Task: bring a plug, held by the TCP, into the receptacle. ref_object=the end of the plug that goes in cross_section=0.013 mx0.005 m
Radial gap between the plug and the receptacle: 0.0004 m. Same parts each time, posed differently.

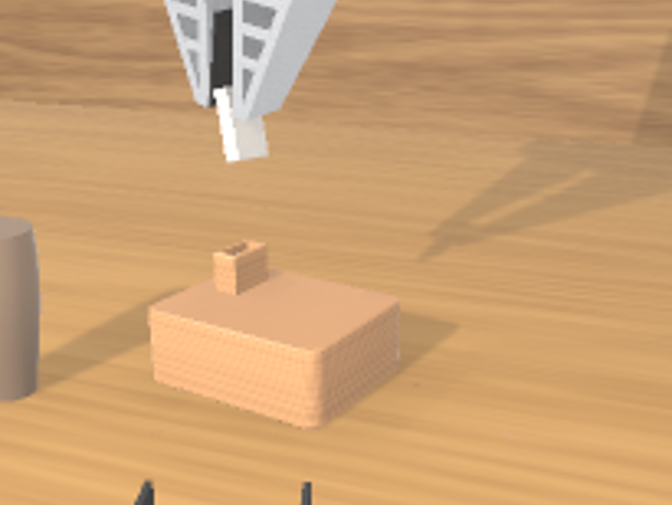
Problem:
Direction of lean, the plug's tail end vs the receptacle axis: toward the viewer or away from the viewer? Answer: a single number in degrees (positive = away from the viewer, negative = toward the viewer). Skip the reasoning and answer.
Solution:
11
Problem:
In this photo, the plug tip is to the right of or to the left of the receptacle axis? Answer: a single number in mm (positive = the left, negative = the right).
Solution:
-3.5
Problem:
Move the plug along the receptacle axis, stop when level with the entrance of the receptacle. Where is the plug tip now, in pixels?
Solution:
[252, 251]

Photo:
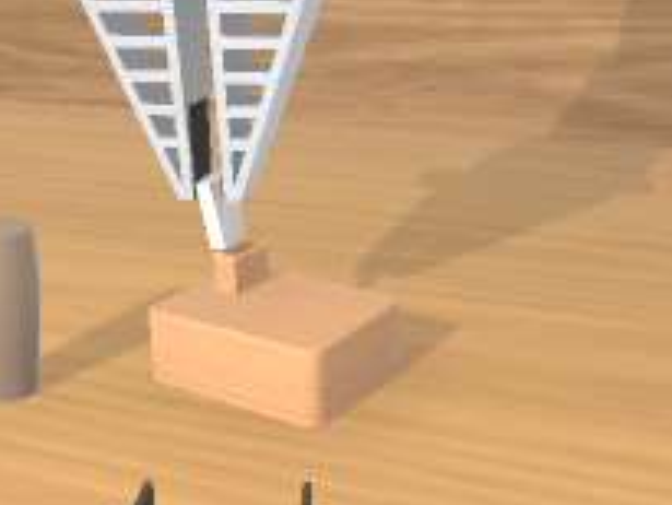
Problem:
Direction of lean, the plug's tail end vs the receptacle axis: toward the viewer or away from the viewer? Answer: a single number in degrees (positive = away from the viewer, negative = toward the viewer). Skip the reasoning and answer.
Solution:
-2
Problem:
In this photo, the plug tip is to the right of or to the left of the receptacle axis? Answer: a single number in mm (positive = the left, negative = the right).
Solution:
3.3
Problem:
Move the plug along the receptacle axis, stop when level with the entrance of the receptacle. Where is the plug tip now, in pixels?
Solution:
[230, 252]

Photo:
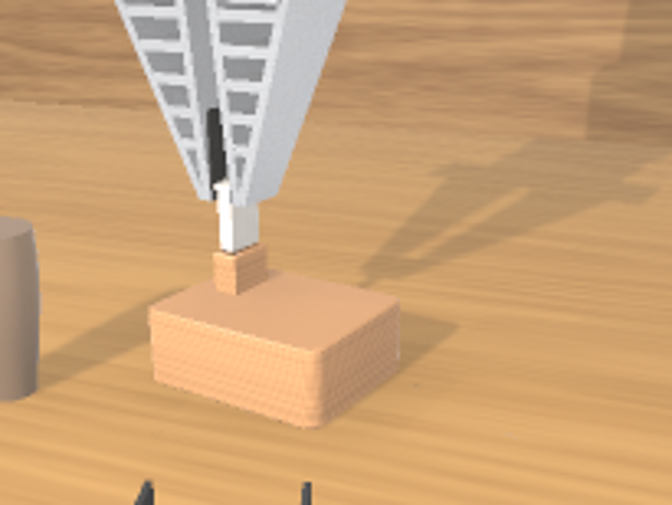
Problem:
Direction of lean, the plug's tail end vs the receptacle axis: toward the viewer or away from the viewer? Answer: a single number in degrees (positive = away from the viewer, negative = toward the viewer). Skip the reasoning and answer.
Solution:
0
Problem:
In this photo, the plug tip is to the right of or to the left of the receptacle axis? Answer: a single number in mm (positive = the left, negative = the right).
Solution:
0.0
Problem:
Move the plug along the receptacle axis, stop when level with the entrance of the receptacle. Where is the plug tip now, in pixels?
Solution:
[240, 248]
